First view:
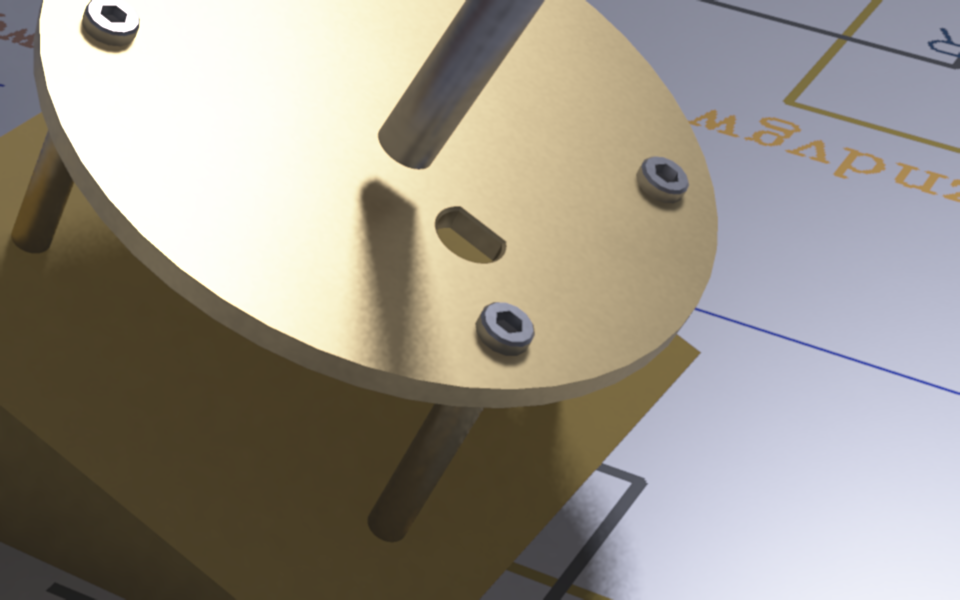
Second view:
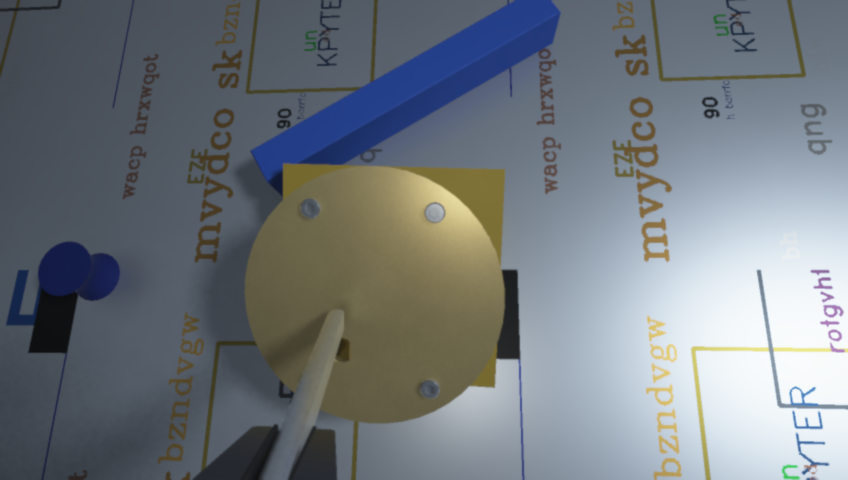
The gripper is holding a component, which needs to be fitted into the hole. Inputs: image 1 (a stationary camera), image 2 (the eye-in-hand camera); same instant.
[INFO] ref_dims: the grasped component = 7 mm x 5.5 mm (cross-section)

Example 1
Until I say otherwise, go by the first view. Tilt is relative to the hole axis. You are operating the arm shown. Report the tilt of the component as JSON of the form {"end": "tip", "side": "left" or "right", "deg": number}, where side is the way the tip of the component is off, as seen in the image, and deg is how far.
{"end": "tip", "side": "left", "deg": 6}

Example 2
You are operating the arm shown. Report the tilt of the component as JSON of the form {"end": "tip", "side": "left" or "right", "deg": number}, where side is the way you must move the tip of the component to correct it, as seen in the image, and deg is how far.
{"end": "tip", "side": "right", "deg": 6}

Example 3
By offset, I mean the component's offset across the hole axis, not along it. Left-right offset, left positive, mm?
11 mm

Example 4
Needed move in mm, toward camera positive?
3 mm

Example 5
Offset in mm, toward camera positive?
-3 mm

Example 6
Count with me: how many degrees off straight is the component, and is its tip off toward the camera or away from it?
7 degrees, toward the camera.
